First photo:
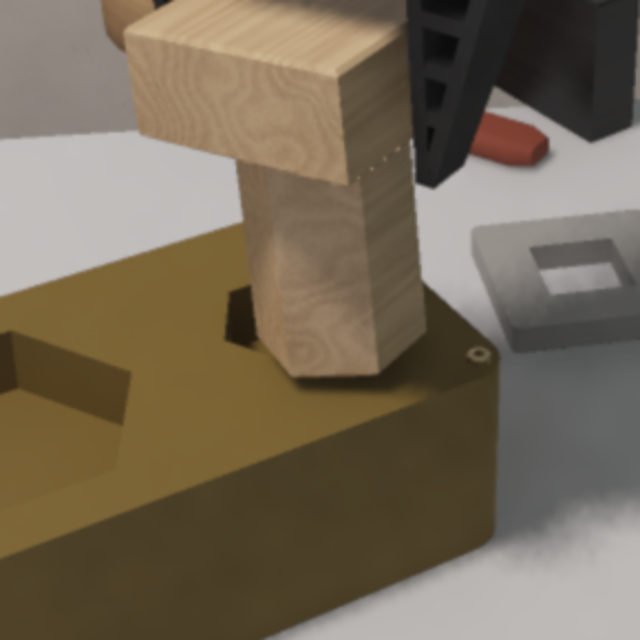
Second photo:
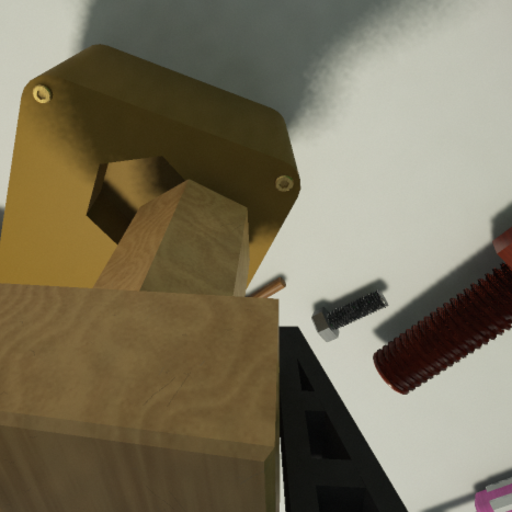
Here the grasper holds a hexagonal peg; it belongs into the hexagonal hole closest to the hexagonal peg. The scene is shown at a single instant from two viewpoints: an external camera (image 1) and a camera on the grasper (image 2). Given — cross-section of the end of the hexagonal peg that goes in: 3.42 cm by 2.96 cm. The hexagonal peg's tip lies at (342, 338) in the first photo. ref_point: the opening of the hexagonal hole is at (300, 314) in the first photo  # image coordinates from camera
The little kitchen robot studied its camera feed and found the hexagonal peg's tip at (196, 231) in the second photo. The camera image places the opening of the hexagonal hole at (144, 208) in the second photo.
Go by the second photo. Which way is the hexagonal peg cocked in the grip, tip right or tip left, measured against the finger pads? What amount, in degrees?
right, 5 degrees
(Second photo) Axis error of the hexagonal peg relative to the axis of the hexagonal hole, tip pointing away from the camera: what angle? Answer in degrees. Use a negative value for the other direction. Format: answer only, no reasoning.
-2
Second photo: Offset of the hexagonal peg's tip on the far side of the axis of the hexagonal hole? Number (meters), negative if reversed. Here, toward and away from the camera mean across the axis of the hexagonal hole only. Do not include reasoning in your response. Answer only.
+0.0004
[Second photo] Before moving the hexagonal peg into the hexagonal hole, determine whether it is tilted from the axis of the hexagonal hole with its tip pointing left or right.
right
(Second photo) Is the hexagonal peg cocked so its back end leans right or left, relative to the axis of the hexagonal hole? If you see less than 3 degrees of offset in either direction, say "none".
left
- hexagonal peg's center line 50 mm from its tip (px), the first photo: (318, 115)
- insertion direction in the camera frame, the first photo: [0.00, 0.87, 0.50]
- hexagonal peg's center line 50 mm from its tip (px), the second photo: (145, 383)
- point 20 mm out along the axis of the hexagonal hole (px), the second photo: (127, 250)
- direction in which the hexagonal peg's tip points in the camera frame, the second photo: [0.19, -0.48, 0.85]
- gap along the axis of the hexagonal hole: 0.0032 m
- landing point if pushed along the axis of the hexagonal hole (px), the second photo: (197, 225)
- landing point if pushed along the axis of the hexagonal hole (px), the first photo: (342, 351)
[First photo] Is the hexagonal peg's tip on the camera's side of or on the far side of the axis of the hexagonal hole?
camera's side
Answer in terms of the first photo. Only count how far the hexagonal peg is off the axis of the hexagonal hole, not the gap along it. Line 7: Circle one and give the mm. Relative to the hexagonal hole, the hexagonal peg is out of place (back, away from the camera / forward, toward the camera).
Forward, toward the camera, 13.6 mm
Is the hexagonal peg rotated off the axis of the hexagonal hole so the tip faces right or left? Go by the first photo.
right
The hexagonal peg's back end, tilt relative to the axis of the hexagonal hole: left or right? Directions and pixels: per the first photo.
left
